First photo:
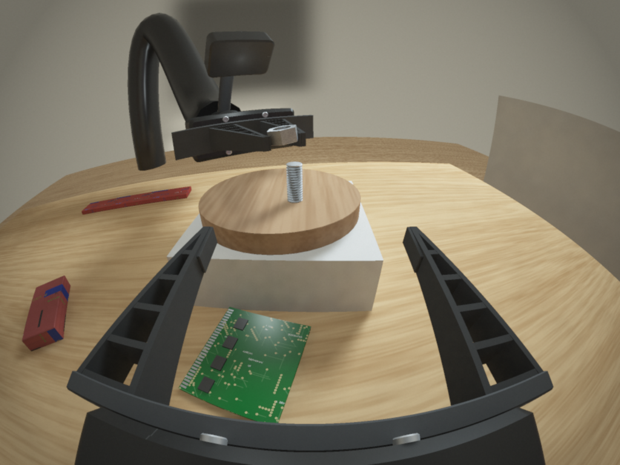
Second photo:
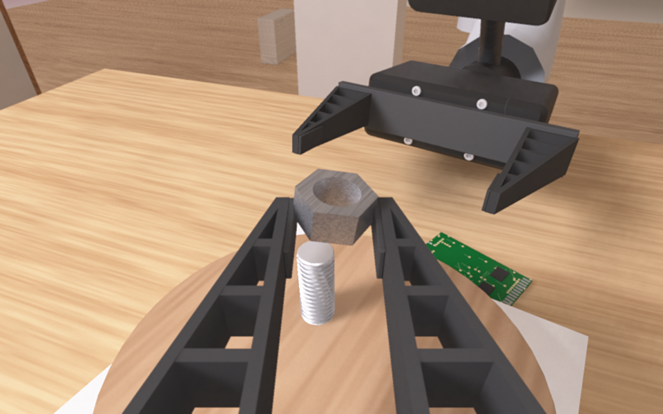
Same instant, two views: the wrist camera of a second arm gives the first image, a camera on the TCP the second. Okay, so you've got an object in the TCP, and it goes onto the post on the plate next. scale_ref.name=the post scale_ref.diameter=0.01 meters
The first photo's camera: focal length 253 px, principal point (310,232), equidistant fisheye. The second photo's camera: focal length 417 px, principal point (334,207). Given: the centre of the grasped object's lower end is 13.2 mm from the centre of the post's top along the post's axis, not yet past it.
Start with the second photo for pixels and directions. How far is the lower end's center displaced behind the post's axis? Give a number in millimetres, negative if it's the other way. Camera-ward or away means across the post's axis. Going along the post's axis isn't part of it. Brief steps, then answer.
The second photo: lower end at (332,220), post at (315,251)
The first photo: lower end at (284,141), post at (294,163)
Let g be the gap along the axis, d the offset away from the second photo's camera, and s the offset to the right in the second photo
s ≈ 4.1 mm
In the second photo it looks 7.0 mm out along the axis: 0.74 g + 0.67 d - 0.02 s = 7.0
In the first photo it looks 13.1 mm out along the axis: 0.96 g - 0.24 d - 0.13 s = 13.1
Solving: g = 13.2 mm, d = -4.0 mm
=> -4.0
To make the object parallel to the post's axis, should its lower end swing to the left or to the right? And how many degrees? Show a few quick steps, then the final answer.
Lower end at (332,220)
10 mm back along its center line: (338,185)
If it were straight, that would be at (331,184)
The difference has a component of 6.0 px to the right
At about 4.6 px/mm, that's 6.0 / 4.6 = 1.3 mm
Its upper end leans asin(1.3 / 10) = 7° that way, so its lower end points to the left
=> 7° right
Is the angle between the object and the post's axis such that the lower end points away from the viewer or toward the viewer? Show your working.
Lower end at (332,220)
10 mm back along its center line: (338,185)
If it were straight, that would be at (331,184)
The difference has a component of 1.2 px toward the viewer
At about 2.52 px/mm, that's 1.2 / 2.52 = 0.5 mm
Its upper end leans asin(0.5 / 10) = 3° that way, so its lower end points away from the viewer
=> Away
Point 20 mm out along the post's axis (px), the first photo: (293,130)
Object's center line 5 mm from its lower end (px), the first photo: (282,133)
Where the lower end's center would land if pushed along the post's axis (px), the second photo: (332,261)
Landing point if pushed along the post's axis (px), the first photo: (284,163)
